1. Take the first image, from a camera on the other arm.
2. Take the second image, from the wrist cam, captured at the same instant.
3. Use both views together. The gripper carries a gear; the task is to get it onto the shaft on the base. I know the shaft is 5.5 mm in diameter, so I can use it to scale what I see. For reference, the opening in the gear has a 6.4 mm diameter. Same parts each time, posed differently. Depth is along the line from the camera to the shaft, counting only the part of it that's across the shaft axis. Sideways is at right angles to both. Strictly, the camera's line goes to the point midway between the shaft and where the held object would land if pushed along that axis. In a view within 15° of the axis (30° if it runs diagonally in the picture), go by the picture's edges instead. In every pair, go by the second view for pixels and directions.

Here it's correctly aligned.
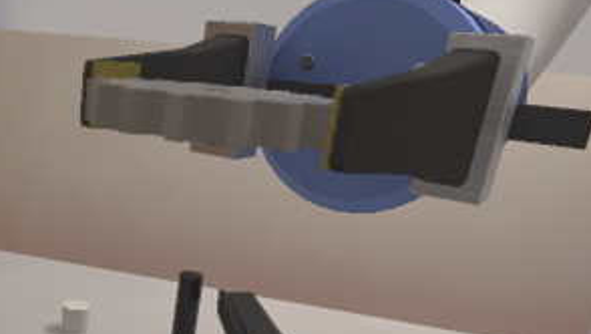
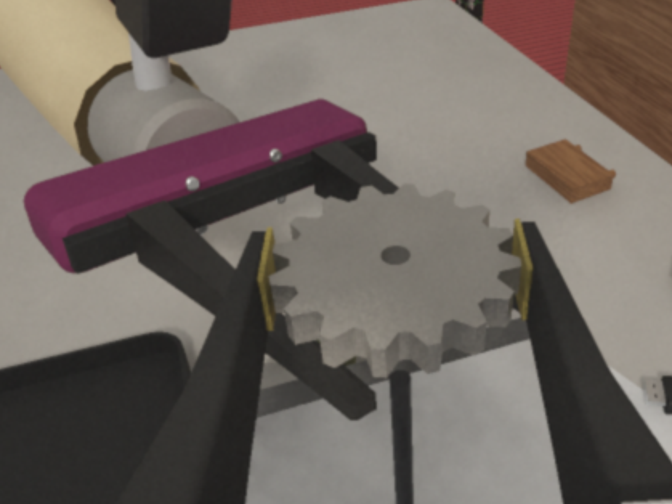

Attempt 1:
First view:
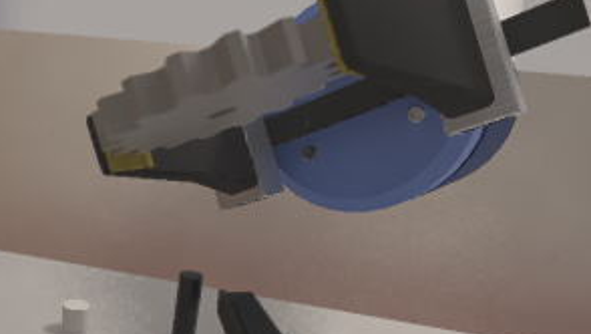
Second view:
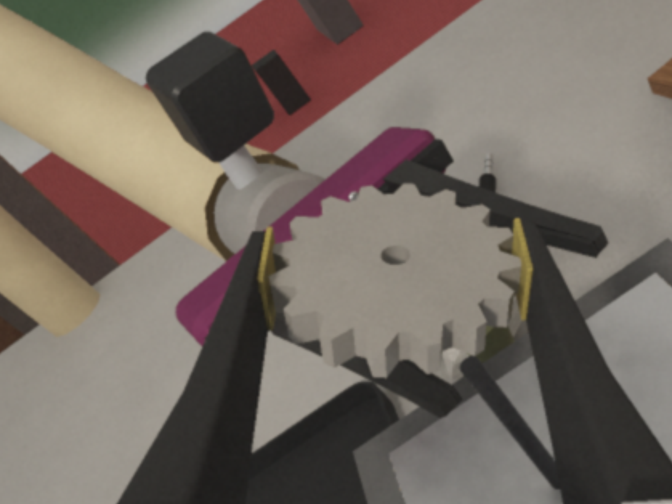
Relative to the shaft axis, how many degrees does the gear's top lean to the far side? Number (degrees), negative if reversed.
-13.9
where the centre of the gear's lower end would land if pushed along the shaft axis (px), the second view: [469, 375]

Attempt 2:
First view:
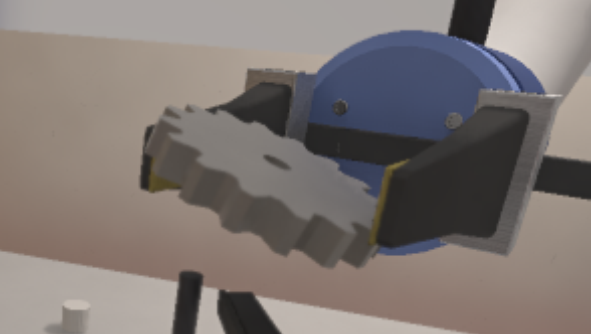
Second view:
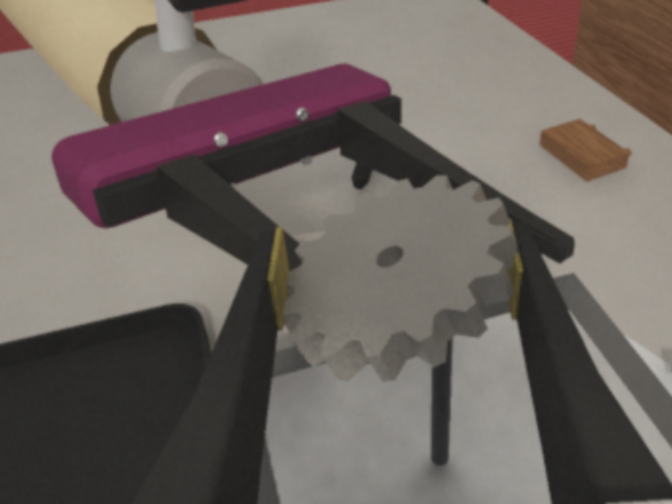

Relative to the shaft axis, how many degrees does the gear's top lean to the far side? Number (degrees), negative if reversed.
-1.6
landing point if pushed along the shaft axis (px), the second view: [404, 341]

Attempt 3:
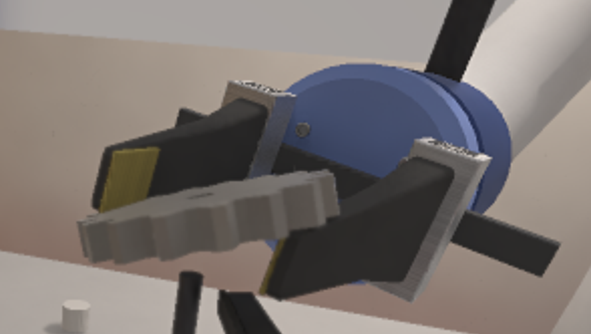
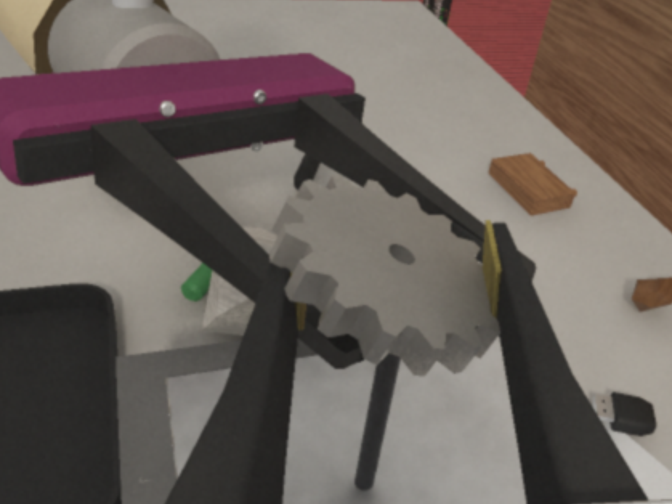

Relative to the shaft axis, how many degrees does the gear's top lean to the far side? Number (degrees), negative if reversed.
5.5
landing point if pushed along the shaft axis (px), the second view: [378, 317]
